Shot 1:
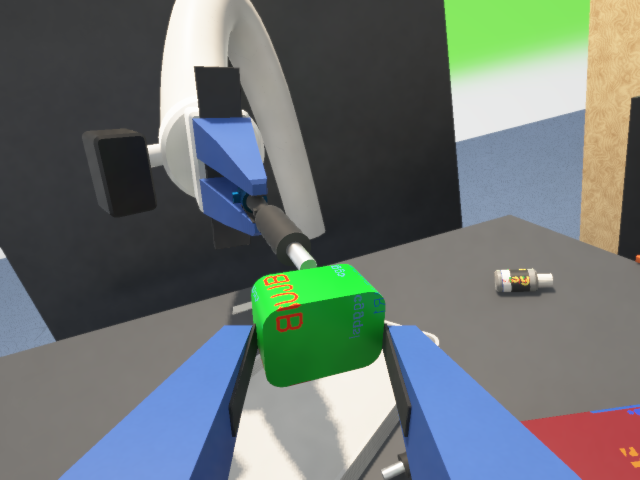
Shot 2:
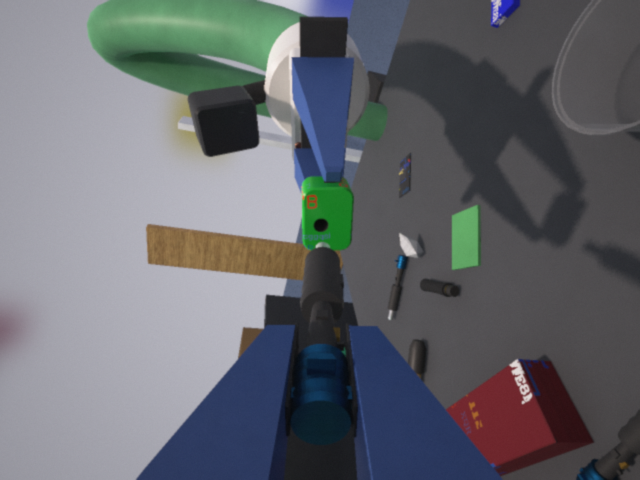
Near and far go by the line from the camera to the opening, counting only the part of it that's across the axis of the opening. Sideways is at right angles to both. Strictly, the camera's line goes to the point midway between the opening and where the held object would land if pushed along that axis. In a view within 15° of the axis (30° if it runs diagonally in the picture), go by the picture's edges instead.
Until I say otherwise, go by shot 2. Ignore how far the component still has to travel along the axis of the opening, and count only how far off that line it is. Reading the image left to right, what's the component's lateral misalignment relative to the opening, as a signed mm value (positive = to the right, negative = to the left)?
-0.7 mm

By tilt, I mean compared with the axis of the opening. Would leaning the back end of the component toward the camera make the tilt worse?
Yes

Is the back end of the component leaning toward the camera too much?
Yes

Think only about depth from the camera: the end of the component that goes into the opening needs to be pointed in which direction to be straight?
Toward the camera

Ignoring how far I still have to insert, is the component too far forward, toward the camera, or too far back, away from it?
It's too far back.

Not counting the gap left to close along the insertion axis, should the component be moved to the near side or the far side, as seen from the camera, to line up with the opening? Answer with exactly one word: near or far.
near

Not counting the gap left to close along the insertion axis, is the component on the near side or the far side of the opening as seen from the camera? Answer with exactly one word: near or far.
far

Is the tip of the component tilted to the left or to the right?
The tip is tilted to the right.
